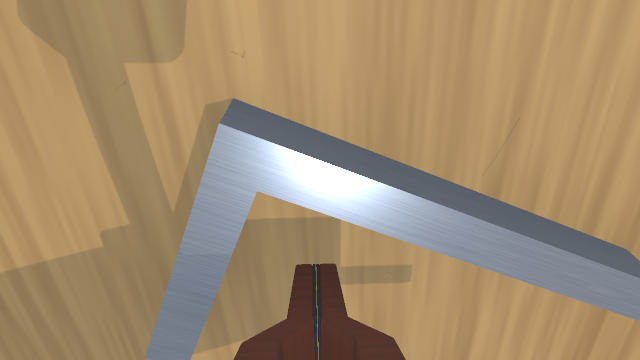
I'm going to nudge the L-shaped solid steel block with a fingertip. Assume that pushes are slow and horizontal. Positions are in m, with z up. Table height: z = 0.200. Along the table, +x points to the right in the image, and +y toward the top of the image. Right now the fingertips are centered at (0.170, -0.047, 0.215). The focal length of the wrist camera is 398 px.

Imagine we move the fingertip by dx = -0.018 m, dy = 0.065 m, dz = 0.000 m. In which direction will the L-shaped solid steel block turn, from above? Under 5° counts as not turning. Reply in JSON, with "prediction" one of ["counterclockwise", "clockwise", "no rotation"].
{"prediction": "clockwise"}

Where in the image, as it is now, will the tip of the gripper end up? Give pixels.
(246, 104)

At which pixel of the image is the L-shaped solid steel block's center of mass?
(364, 232)

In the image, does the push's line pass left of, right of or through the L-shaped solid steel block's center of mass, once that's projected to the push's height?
Left of it

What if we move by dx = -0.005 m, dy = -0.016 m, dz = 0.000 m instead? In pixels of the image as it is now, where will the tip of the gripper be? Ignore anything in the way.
(303, 323)
